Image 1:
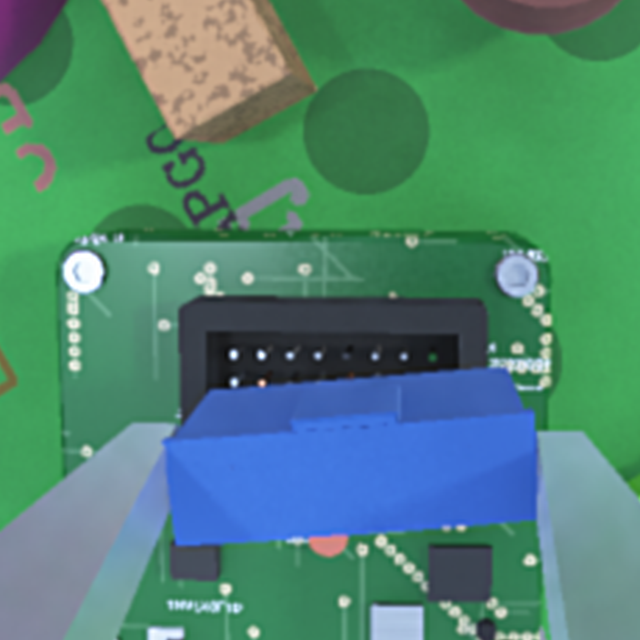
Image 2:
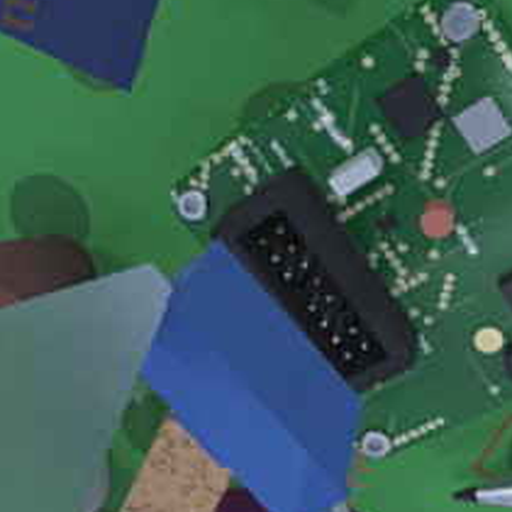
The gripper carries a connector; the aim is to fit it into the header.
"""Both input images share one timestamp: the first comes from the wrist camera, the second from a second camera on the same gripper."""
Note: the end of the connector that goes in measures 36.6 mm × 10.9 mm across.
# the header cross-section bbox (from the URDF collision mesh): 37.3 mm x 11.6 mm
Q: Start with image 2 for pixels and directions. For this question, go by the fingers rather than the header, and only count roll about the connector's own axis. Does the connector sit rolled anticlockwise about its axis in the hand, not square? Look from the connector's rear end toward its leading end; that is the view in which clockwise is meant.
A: yes
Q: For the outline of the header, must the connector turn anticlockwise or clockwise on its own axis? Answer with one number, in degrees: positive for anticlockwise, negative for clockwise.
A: -5.4
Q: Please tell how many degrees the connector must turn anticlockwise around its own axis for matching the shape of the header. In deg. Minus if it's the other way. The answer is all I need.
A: -5.4
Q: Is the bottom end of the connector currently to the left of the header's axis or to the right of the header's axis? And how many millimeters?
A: left, 4.4 mm
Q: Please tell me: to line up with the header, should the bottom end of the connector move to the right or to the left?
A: right
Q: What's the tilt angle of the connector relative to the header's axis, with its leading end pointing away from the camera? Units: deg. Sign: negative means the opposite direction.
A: +2.2
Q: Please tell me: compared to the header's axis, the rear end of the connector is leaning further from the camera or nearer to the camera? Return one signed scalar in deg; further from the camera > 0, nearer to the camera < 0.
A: -2.2
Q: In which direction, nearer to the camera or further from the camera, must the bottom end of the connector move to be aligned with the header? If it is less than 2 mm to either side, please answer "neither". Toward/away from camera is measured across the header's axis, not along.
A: further
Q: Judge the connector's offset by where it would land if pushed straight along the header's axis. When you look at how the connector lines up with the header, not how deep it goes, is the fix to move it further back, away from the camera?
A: Yes
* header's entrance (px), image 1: (331, 371)
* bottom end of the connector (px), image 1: (361, 421)
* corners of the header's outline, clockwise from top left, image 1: (205, 330), (460, 334), (458, 412), (206, 408)
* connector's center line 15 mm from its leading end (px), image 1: (355, 453)
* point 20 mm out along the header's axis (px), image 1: (317, 397)
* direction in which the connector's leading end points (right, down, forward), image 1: [0.01, -0.14, 0.99]
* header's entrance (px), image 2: (313, 298)
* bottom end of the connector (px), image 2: (269, 338)
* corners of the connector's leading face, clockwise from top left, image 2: (173, 276), (219, 238), (364, 400), (315, 432)
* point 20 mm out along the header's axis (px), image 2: (293, 347)
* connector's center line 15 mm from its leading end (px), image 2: (248, 383)
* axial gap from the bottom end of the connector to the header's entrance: 27.8 mm
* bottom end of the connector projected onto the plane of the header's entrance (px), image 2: (300, 270)
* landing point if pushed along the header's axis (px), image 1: (373, 381)
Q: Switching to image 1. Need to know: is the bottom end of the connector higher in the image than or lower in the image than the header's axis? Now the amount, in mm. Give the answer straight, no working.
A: lower, 1.4 mm
